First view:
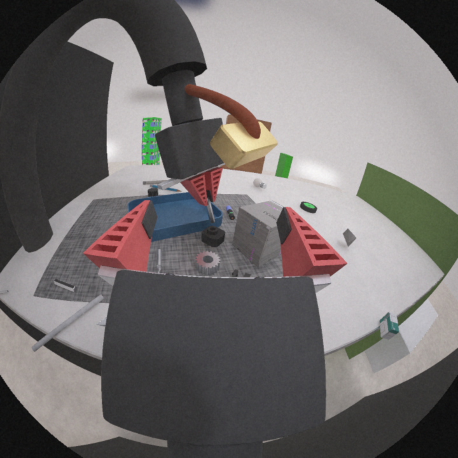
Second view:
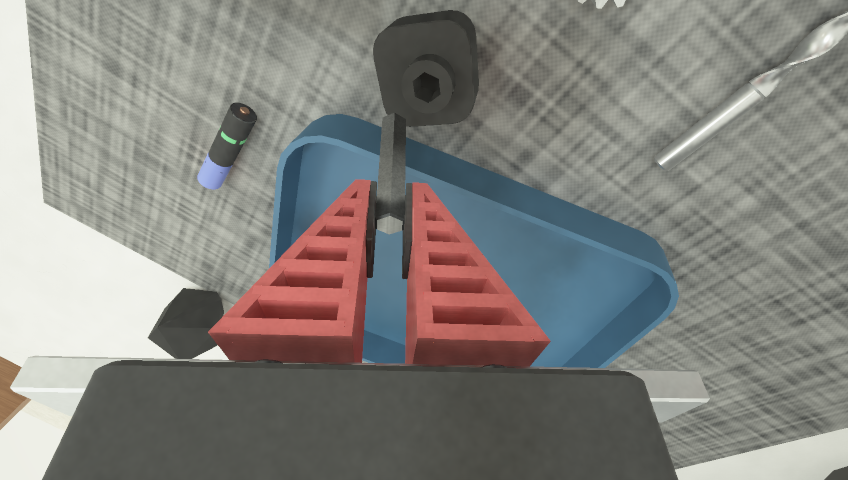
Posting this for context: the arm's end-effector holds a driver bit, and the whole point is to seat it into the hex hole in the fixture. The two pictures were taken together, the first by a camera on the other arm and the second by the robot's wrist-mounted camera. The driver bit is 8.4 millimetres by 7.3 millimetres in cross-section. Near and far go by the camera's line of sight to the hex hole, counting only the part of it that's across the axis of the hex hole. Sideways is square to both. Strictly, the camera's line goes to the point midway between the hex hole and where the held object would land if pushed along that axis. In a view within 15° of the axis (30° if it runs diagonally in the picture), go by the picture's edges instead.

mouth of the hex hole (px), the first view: x=212, y=228
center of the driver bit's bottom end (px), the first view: x=212, y=222
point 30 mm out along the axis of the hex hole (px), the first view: x=214, y=211
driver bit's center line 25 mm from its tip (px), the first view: x=208, y=207
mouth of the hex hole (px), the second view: x=426, y=87
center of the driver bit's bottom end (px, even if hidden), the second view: x=394, y=123
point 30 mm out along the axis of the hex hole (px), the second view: x=402, y=129
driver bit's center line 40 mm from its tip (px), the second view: x=389, y=219
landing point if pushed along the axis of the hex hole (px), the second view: x=396, y=119
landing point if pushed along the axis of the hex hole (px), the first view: x=212, y=223
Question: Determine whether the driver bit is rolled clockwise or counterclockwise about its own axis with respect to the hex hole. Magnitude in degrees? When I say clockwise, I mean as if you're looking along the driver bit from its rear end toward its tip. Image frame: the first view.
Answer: clockwise, 15°
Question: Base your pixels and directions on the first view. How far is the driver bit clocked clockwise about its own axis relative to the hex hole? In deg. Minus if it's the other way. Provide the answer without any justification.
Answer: 15
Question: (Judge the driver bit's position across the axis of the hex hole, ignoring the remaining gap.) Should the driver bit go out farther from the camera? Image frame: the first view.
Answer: No
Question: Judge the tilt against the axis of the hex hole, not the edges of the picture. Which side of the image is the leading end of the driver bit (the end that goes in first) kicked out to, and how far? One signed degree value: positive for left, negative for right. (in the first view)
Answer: -18°
